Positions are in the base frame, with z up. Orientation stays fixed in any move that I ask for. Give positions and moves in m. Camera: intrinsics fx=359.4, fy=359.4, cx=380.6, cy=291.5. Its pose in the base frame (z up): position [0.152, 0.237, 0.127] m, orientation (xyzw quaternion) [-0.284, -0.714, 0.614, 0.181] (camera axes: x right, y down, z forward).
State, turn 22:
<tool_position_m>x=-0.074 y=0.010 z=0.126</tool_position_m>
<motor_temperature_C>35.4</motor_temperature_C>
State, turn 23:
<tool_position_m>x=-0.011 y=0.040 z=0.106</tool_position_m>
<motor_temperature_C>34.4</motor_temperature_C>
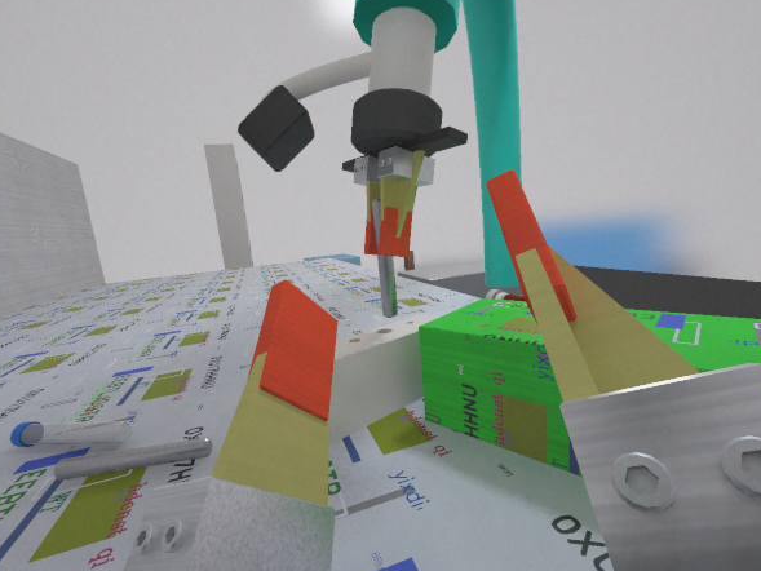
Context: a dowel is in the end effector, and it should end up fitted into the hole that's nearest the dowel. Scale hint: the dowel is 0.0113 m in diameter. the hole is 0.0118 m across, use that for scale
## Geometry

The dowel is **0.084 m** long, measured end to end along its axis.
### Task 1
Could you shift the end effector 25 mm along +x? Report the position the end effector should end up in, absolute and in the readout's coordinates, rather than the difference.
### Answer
x=0.014 y=0.040 z=0.106
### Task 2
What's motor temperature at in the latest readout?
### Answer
34.4 C
